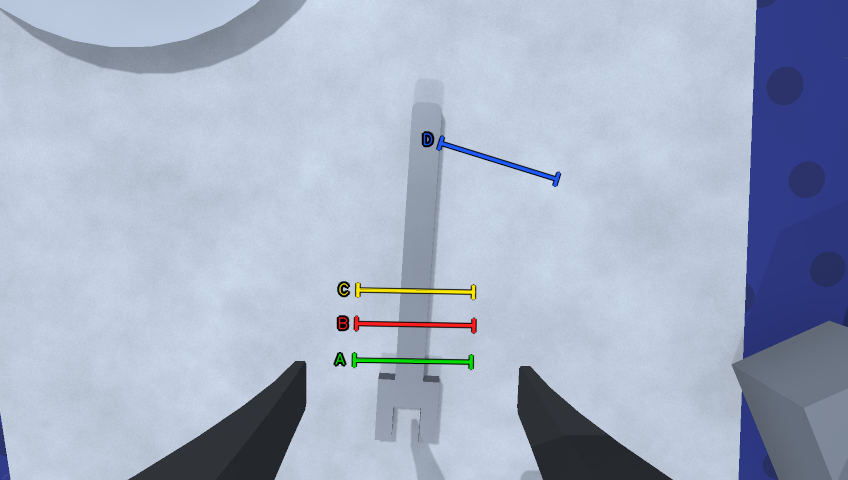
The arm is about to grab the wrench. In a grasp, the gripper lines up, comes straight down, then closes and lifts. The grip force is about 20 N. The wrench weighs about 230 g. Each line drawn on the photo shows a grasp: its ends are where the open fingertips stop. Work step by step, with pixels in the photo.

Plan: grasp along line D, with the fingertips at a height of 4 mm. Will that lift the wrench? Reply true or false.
Open fingertips: (440, 143) and (556, 179)
Way in: a finger hits the wrench at (437, 154).
Answer: false
